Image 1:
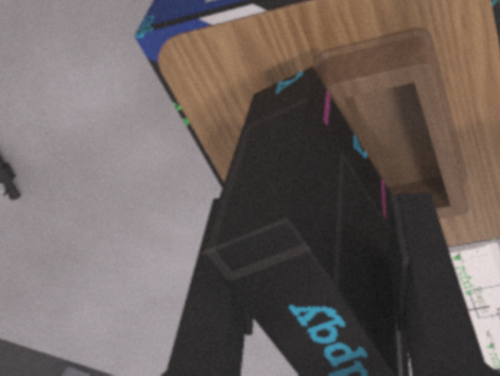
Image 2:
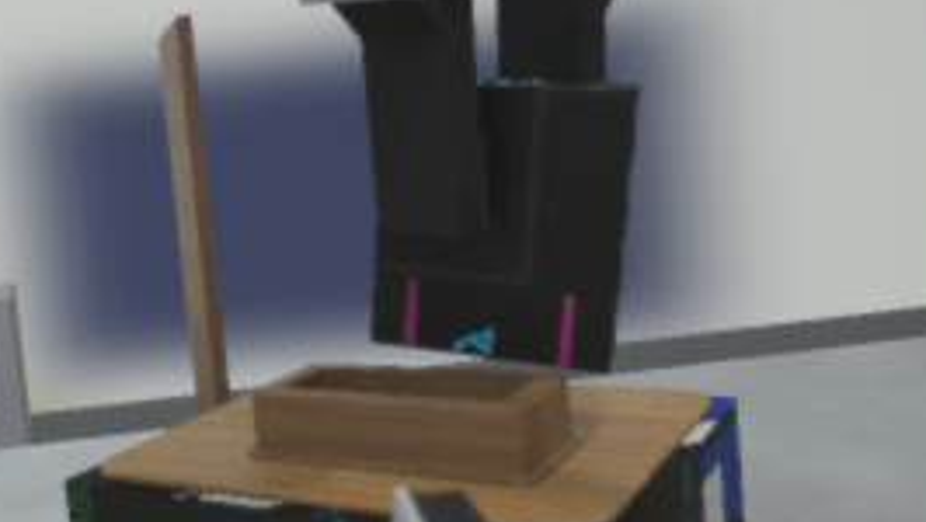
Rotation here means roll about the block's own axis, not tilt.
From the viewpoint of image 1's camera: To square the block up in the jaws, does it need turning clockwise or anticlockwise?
clockwise
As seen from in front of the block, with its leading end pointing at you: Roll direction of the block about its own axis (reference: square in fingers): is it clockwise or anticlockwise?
clockwise
